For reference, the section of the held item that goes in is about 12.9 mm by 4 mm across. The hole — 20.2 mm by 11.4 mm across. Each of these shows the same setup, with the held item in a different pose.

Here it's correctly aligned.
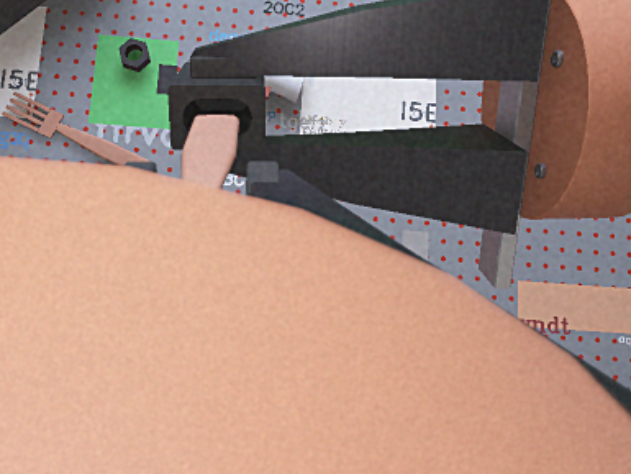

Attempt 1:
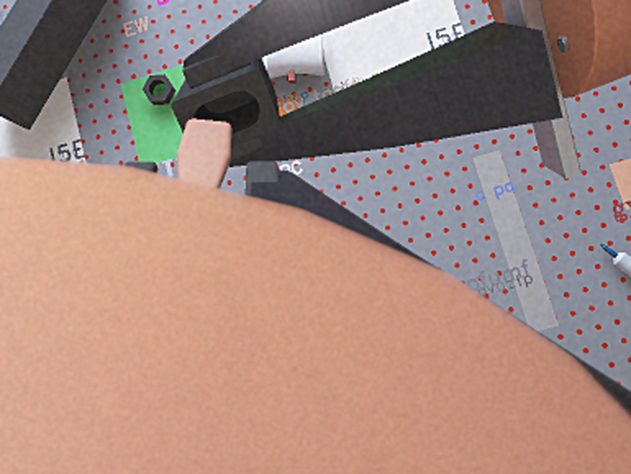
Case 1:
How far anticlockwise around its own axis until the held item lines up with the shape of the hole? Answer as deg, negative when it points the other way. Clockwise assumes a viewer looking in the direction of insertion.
28
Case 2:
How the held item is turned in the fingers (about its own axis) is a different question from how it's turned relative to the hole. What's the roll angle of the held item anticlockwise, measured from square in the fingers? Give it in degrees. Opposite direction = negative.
-6
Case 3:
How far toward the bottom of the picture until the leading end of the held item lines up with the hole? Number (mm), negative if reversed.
-2
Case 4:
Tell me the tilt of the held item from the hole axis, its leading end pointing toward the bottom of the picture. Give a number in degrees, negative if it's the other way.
2
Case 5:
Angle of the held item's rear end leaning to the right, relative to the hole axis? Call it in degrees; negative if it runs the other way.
2
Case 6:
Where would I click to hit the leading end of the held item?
[209, 124]

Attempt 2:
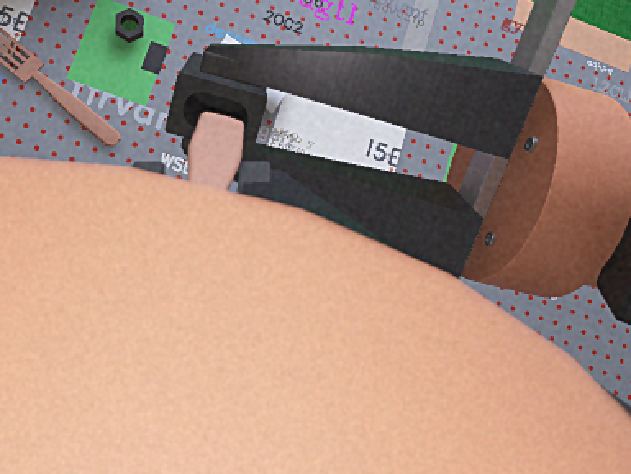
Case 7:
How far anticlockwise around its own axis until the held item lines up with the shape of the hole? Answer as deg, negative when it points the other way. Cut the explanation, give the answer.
0
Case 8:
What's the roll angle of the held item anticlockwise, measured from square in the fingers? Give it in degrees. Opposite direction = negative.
-16
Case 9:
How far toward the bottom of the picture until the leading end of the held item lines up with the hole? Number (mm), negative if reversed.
1
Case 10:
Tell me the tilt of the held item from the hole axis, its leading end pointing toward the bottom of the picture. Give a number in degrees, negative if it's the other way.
0
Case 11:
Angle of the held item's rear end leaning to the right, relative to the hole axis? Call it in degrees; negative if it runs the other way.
0
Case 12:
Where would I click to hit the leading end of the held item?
[222, 119]

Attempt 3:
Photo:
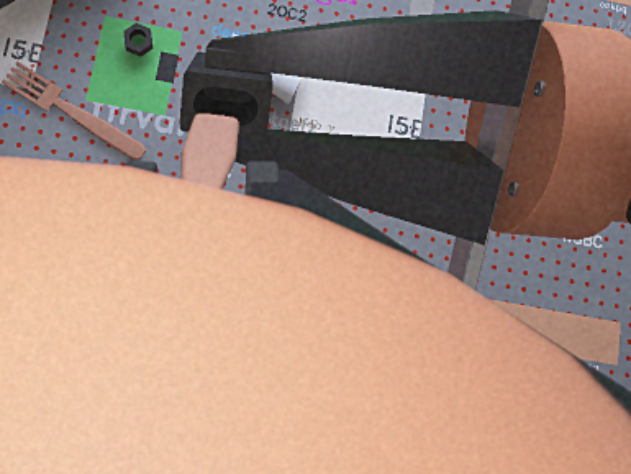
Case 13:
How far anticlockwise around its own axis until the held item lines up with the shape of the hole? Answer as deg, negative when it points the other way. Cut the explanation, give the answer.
0
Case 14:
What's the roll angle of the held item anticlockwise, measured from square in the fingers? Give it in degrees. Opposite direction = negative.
-7
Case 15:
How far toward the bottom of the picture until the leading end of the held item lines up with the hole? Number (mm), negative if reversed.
0
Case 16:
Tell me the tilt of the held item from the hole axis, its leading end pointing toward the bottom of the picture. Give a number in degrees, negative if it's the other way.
0
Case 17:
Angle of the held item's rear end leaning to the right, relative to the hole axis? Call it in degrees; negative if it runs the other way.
0
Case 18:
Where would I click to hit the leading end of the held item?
[217, 119]

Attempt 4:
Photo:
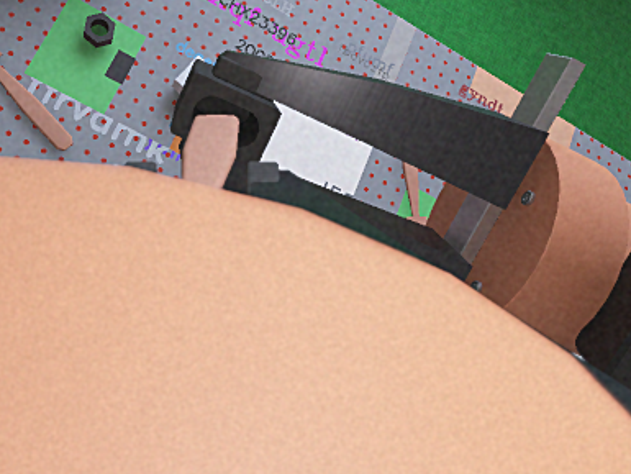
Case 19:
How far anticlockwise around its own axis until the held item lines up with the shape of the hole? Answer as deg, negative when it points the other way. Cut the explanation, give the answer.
-25
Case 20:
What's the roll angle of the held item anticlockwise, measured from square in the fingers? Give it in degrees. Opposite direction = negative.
0
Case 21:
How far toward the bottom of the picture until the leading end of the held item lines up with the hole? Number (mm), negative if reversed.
1
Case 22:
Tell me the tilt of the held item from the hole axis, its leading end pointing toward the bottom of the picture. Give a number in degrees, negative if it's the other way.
-3
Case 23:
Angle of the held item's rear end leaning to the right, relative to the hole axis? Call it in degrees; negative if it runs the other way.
-5
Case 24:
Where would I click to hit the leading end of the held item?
[217, 119]

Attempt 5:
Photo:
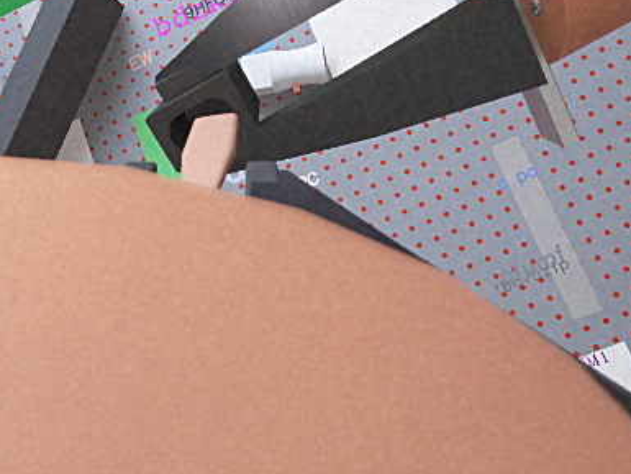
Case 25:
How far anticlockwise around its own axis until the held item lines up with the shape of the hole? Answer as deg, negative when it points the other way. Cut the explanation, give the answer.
21
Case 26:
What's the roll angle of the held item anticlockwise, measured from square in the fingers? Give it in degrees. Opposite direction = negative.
8
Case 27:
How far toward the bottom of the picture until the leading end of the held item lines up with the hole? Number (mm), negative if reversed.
2
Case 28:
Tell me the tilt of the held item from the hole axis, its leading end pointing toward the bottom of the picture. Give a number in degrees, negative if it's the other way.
-2
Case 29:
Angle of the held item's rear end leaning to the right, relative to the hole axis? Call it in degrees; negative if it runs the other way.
1
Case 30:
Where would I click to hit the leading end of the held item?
[217, 119]

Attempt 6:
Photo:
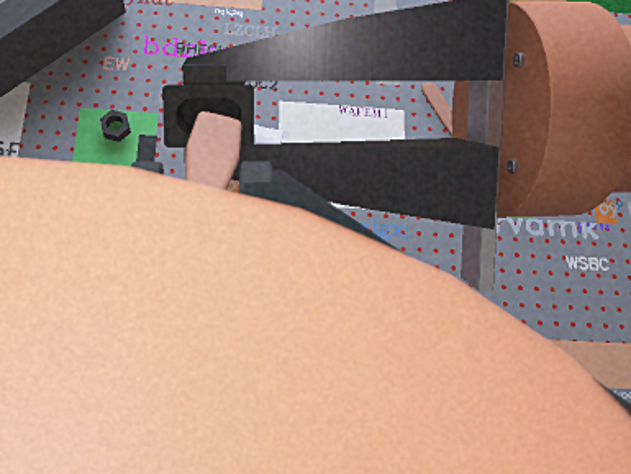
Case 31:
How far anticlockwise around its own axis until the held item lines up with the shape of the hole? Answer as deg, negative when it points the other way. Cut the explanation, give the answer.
14
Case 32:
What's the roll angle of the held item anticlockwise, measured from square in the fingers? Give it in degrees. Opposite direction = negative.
-14
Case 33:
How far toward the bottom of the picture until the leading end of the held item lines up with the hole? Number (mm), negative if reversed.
0
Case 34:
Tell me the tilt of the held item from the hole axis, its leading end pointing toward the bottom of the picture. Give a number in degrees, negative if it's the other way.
-10
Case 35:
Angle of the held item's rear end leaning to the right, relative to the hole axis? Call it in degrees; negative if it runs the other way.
-3
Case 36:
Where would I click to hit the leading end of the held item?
[220, 119]

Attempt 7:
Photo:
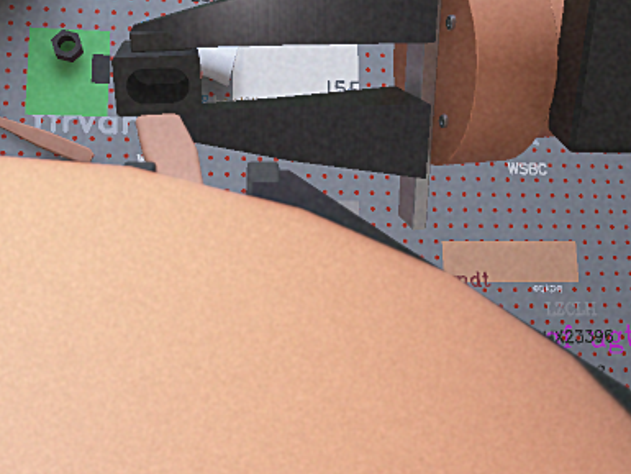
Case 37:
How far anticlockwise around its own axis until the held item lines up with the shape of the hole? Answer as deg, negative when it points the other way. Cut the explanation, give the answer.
1
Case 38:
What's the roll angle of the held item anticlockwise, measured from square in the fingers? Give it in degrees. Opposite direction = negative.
0
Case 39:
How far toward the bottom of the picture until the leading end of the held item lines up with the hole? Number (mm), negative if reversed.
-4
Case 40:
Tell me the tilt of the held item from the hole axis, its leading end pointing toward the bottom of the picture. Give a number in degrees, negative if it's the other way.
0
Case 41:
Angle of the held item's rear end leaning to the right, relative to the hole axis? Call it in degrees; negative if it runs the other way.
7
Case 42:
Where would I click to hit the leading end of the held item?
[157, 118]
